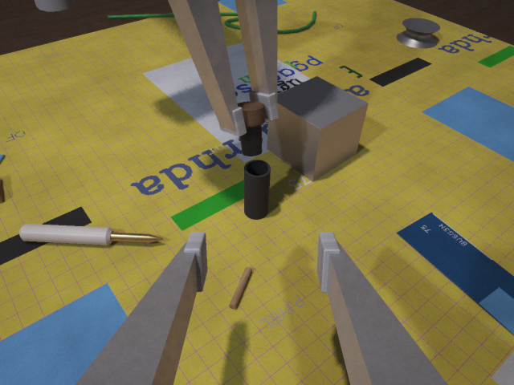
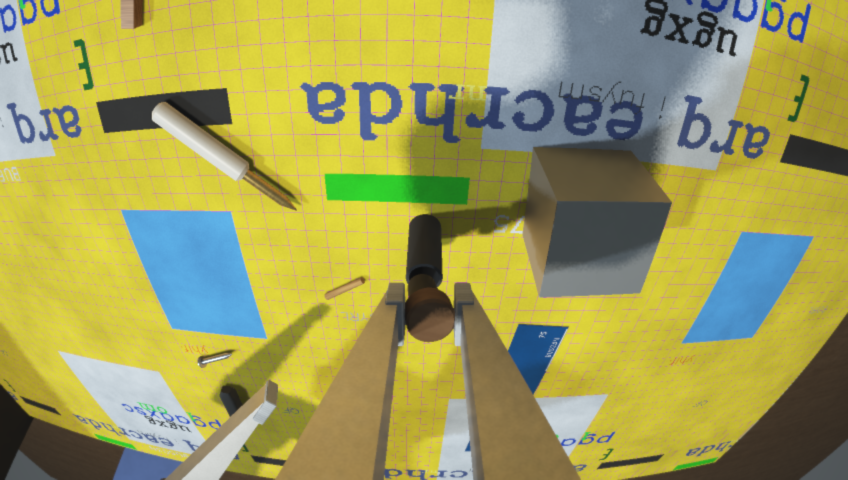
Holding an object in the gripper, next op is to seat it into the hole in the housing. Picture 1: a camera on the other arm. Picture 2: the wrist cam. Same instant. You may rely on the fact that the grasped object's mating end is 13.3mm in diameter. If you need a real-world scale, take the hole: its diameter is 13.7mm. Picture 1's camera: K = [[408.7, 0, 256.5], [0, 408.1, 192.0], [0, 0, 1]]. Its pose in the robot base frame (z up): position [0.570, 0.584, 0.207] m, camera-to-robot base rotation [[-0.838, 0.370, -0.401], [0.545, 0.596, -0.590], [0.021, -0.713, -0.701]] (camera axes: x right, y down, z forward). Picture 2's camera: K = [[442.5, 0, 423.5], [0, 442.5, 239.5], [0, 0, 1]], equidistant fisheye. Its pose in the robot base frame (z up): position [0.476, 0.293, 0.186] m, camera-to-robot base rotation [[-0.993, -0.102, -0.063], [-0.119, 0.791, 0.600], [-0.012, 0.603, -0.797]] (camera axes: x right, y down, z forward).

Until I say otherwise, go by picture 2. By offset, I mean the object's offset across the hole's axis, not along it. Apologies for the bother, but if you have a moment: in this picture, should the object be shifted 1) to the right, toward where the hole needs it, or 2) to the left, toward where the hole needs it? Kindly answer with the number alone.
1
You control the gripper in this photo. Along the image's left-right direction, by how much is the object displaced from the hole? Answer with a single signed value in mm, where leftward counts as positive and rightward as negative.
+1.0 mm
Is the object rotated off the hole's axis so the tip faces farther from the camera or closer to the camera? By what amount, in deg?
farther, 17°
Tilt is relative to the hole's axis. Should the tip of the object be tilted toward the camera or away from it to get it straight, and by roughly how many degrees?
Toward the camera, 17°
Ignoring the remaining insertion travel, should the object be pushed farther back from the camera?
Yes.
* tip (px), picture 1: (252, 152)
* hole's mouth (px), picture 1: (257, 168)
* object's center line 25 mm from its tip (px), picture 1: (249, 112)
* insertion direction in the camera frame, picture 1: [-0.02, 0.71, 0.70]
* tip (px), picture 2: (421, 287)
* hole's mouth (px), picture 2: (424, 278)
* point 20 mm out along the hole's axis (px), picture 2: (423, 310)
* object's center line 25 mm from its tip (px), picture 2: (429, 316)
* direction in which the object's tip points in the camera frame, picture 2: [-0.13, -0.34, 0.93]
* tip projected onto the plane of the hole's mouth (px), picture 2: (422, 271)
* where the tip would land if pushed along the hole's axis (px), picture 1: (251, 165)
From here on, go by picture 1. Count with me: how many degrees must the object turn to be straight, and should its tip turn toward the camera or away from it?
18 degrees, away from the camera.
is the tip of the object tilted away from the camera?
no
